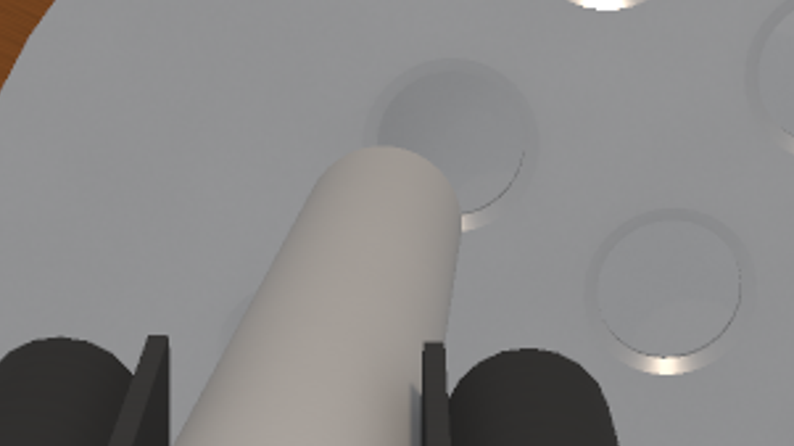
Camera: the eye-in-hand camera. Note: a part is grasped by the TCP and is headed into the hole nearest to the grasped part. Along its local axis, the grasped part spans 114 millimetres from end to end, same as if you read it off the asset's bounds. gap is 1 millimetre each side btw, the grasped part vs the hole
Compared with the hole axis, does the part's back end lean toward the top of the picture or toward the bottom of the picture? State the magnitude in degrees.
up, 4°
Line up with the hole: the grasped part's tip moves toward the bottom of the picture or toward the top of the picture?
down
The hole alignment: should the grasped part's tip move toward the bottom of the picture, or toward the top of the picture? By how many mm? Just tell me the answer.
down, 1.5 mm
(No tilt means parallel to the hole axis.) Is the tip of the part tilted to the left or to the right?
The tip is tilted to the right.
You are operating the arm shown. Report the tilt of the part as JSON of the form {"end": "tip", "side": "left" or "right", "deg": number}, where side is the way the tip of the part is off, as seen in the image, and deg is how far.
{"end": "tip", "side": "right", "deg": 3}
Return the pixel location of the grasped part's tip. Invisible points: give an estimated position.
(383, 222)
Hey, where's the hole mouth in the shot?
(450, 146)
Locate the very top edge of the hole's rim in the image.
(451, 73)
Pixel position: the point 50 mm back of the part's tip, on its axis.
(346, 332)
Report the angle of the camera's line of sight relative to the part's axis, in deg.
12°
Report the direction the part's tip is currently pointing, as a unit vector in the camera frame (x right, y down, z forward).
[0.07, -0.26, 0.96]
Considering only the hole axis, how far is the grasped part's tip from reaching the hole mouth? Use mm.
Unclear when looking along the axis: probably 32 to 61 mm. A side view would help.
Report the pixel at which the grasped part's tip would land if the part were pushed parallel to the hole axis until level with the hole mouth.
(386, 135)
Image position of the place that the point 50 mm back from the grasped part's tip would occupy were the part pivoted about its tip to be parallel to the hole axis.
(378, 369)
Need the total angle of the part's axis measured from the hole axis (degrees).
5°
